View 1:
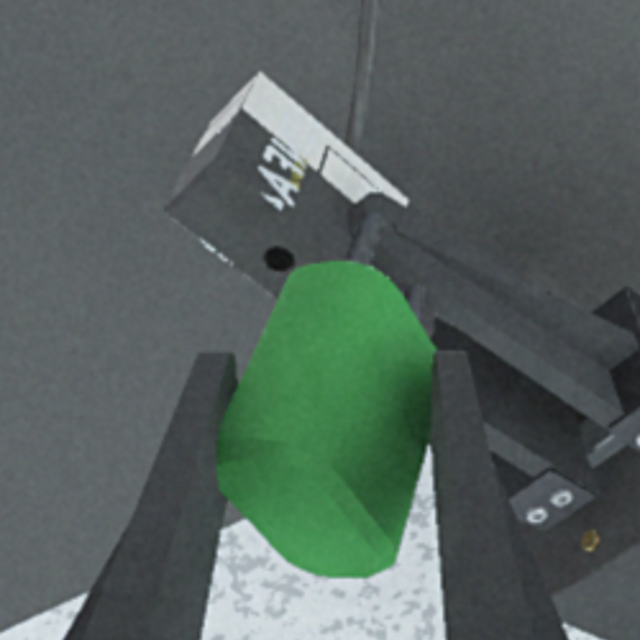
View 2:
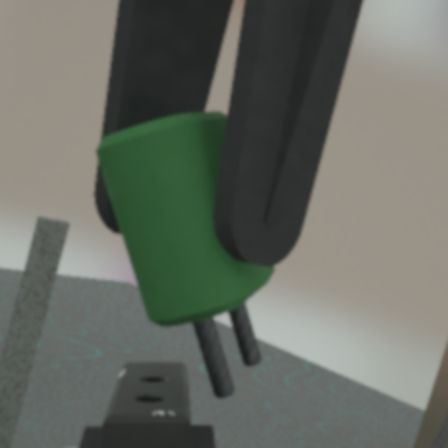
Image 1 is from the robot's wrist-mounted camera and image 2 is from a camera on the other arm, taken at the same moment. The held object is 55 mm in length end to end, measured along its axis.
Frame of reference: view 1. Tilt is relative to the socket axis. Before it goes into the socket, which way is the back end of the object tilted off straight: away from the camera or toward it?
The back end is tilted 17° away from the camera.
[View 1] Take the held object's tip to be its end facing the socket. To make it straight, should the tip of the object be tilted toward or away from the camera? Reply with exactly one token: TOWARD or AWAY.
AWAY
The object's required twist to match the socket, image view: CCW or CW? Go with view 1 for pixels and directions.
CCW
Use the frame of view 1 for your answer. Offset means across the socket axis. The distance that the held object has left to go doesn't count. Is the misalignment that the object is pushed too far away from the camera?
No
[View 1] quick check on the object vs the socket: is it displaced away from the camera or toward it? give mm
toward the camera, 14 mm
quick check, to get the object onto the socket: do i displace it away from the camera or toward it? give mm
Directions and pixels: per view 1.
away from the camera, 14 mm
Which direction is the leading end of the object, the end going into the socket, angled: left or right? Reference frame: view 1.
right
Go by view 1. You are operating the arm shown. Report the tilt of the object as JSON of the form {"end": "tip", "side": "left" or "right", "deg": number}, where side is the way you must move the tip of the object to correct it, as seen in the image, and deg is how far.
{"end": "tip", "side": "left", "deg": 7}
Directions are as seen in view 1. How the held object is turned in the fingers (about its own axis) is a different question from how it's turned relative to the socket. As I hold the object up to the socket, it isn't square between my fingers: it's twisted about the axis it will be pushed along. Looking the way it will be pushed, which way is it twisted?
Counterclockwise
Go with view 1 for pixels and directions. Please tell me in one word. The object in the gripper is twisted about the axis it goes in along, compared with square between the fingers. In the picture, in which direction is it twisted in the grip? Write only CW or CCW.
CCW
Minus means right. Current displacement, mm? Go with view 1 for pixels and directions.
-13 mm
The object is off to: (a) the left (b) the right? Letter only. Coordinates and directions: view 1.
b
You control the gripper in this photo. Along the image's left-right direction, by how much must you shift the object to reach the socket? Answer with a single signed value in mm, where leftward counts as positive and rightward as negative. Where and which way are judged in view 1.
+13 mm
